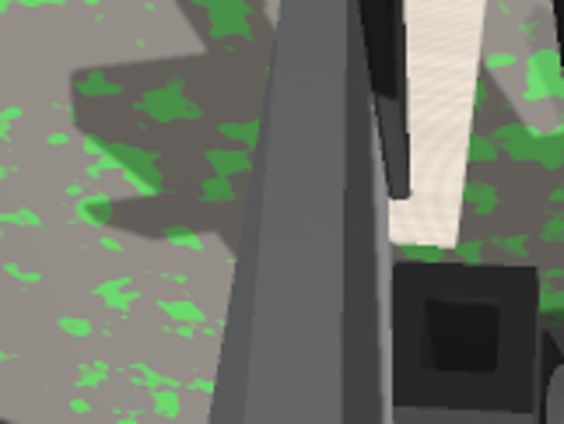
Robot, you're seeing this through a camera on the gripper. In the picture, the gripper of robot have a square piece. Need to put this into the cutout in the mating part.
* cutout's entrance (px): [460, 333]
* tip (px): [418, 208]
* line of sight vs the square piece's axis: 34°
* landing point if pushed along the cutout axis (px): [433, 321]

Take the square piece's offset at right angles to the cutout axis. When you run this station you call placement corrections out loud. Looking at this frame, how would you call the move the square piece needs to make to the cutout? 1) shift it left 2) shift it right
2

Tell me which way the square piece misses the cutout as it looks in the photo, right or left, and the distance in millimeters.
Left, 2.6 millimeters

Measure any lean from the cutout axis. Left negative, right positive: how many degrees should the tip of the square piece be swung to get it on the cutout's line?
8°

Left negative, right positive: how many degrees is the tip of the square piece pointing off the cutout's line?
-8°

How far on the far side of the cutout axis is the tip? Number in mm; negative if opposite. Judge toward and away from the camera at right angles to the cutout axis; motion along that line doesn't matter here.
1.8

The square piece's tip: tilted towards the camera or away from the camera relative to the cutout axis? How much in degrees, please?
1° towards
